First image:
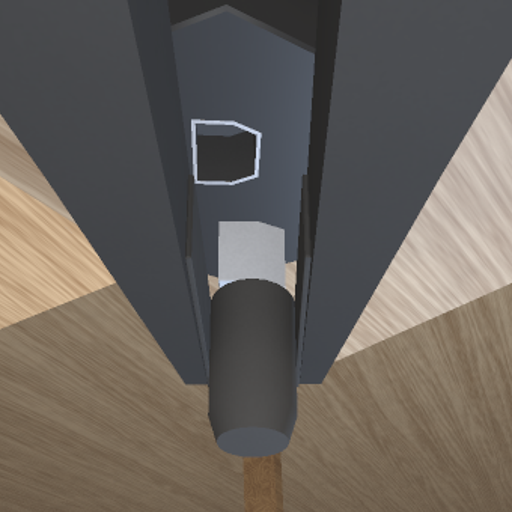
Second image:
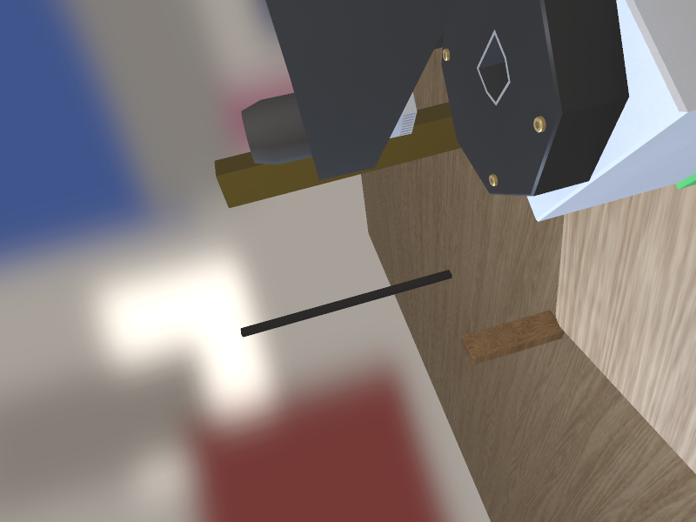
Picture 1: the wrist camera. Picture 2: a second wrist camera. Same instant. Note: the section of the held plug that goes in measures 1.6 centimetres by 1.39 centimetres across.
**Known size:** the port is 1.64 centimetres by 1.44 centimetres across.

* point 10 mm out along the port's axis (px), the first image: (227, 187)
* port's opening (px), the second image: (494, 71)
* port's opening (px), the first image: (226, 154)
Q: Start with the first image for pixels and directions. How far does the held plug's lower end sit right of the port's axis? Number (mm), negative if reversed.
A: 5
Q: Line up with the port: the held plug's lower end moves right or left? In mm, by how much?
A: 5 mm left
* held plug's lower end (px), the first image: (252, 247)
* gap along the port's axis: 30 mm
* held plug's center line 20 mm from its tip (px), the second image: (342, 117)
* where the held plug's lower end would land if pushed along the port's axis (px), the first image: (248, 141)
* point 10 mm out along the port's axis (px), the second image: (463, 79)
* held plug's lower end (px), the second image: (408, 102)
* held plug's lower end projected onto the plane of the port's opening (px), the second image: (504, 78)
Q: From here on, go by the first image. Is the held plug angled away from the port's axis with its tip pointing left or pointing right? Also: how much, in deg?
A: 2 degrees right
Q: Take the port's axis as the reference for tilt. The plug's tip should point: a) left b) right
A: a
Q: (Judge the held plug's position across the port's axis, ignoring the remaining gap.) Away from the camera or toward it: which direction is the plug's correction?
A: Away from the camera.
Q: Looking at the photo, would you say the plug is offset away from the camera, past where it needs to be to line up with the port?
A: No
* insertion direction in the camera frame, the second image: [0.96, -0.26, 0.08]
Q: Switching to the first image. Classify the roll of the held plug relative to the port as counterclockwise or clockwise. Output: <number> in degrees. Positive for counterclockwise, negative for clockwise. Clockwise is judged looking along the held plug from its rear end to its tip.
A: 4
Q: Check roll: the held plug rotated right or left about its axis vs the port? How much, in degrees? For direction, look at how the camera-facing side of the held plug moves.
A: 4 degrees left
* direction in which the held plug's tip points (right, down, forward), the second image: [0.97, -0.23, 0.08]
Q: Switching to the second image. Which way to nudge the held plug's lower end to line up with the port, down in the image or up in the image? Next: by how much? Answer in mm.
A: 3 mm up
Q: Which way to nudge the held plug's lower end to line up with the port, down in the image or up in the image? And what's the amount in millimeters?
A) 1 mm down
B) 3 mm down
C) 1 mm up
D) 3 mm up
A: D
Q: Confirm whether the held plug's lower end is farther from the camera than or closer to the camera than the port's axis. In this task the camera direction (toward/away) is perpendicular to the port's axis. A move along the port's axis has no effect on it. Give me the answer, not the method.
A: closer
